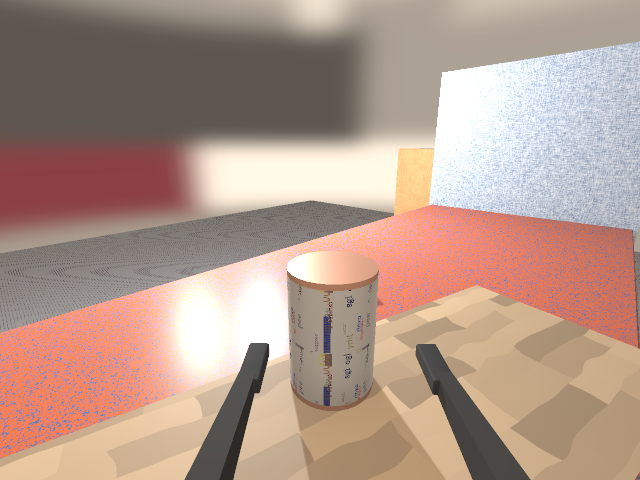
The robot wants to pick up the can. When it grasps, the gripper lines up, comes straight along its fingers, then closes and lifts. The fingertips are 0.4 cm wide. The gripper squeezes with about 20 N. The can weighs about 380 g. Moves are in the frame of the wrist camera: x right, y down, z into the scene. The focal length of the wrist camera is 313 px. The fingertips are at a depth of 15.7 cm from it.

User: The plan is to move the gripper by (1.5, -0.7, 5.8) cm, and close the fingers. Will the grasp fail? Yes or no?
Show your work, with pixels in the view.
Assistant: Open fingertips: (304, 309) and (411, 309)
Their height above the table: 9.5 cm
Way in: clear.
Between the pads: nothing. They close 0.8 cm short of it.
Answer: Yes
